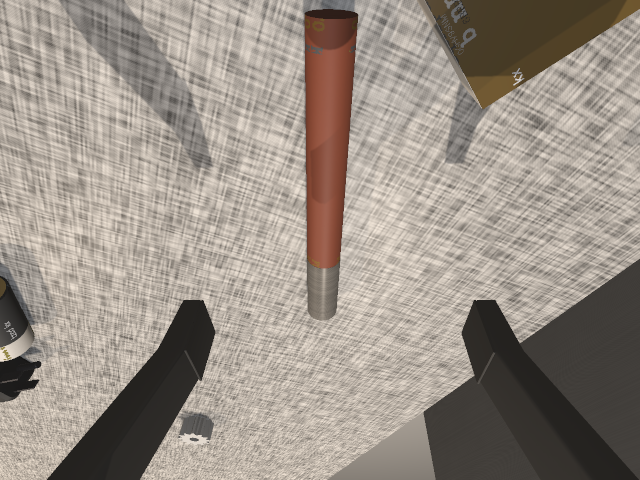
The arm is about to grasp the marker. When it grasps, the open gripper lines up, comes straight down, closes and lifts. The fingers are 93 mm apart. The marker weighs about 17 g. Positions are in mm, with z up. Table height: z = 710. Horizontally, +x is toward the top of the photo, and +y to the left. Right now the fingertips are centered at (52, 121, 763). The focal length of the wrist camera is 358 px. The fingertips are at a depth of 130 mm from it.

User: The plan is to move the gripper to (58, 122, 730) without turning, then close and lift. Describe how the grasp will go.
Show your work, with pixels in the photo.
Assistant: Open fingertips: (224, 242) and (445, 241)
Their height above the table: 20 mm
Way in: clear.
Between the pads: nothing. They close 3 mm short of it.
Answer: The fingers miss it, and close on air.
